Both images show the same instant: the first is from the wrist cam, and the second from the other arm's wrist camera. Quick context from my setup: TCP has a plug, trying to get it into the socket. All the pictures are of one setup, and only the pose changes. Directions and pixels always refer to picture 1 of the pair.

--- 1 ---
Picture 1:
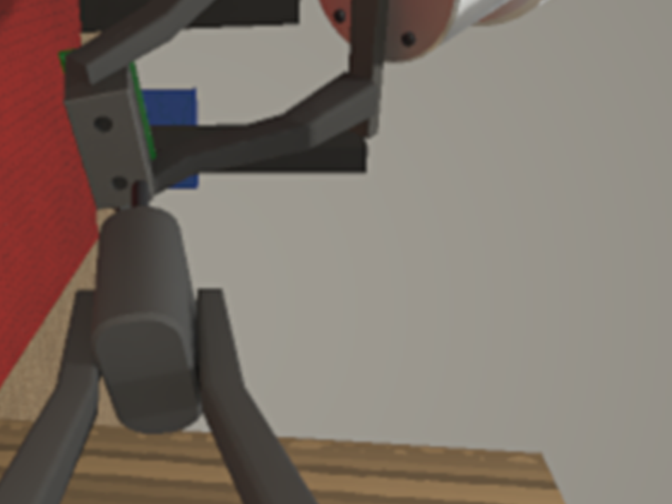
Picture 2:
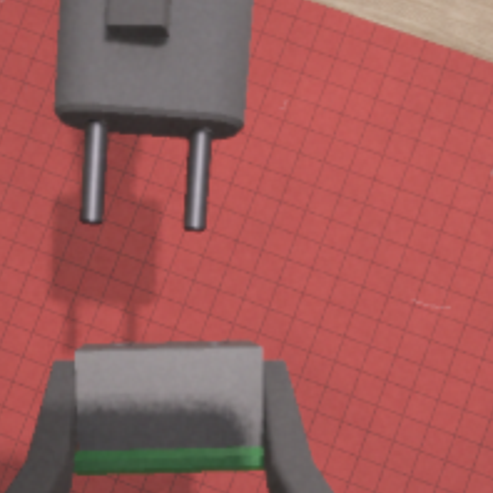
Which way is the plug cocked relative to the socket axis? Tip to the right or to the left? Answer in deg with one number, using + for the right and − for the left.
3
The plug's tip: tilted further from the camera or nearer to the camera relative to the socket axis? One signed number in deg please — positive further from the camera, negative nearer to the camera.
5
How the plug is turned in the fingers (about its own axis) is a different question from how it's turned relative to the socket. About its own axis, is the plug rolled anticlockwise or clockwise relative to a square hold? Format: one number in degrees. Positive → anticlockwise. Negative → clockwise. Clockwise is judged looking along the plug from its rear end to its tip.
11
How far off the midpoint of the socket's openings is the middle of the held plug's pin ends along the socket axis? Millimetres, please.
22 mm

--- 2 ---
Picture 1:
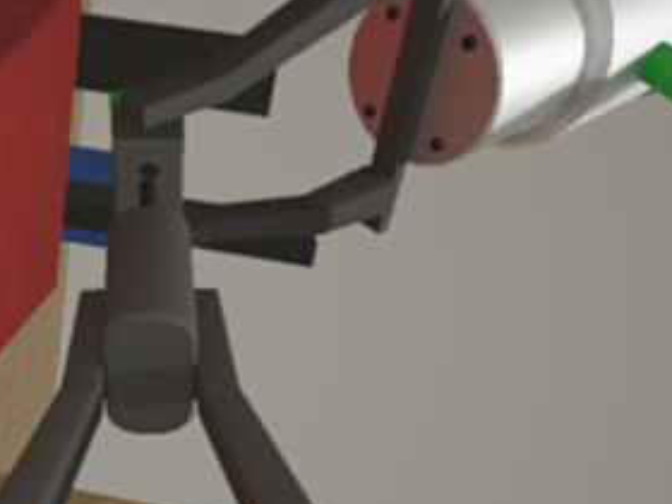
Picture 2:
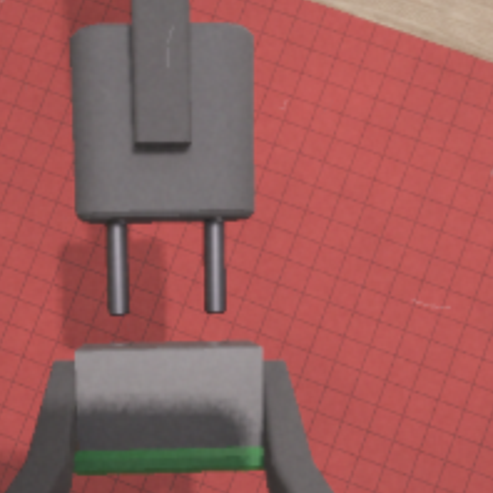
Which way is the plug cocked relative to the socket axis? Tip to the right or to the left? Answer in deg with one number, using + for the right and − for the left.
0
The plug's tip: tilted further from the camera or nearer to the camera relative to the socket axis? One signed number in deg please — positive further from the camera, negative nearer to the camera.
0
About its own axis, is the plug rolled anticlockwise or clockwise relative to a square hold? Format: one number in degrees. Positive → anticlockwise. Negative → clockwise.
0
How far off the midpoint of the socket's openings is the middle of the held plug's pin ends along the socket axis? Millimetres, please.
6 mm

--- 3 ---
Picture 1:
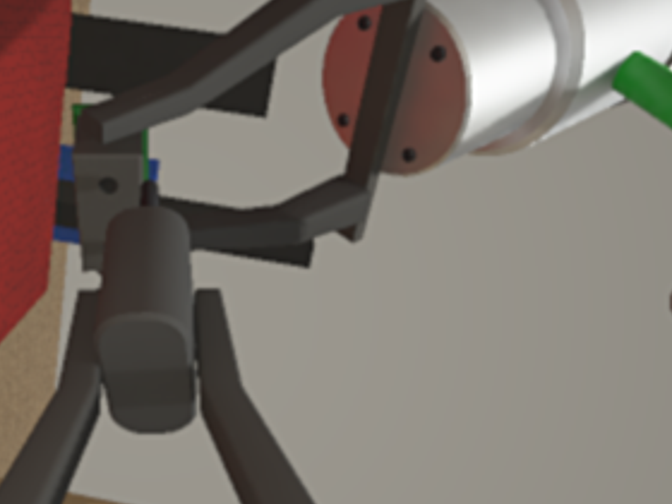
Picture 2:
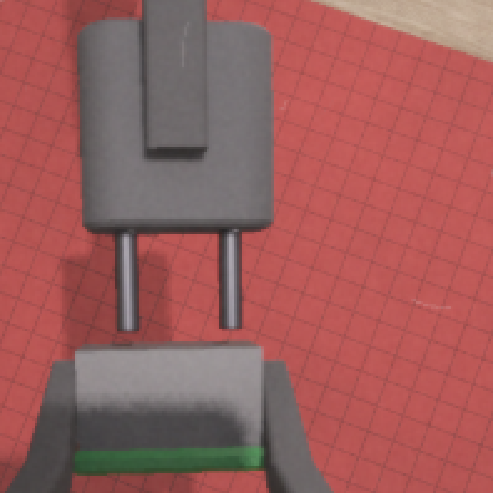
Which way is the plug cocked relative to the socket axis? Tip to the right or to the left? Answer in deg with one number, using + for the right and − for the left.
2
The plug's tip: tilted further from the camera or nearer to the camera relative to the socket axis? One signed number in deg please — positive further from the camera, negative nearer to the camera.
0
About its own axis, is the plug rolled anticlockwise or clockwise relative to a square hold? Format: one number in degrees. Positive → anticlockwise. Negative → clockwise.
5
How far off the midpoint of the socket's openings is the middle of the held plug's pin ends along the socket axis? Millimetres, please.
3 mm

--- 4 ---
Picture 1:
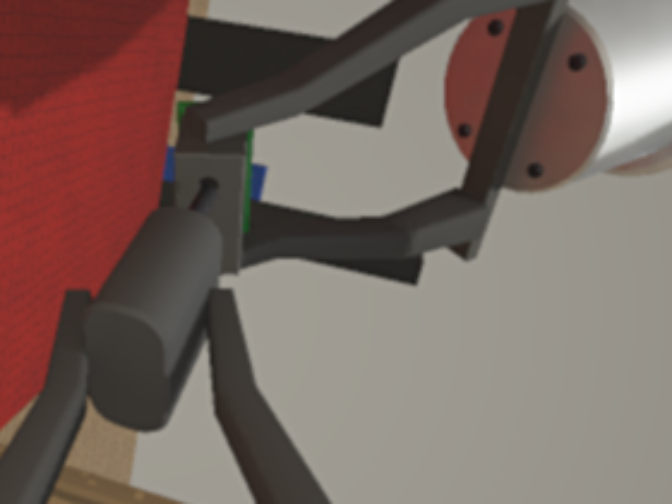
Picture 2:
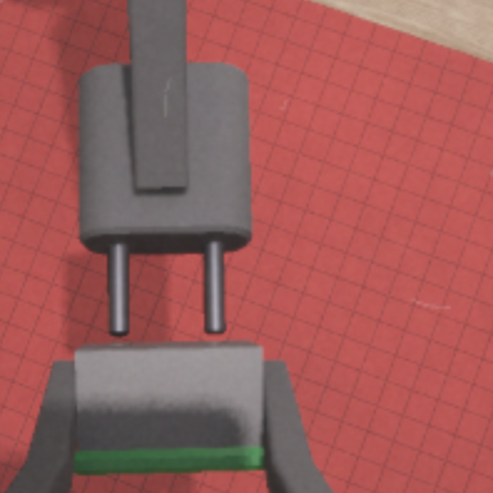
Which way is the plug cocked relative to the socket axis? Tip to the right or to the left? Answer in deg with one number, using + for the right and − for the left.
13
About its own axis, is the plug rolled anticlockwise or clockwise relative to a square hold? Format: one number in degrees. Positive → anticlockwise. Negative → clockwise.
0
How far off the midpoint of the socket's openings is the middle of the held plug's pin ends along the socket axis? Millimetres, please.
2 mm
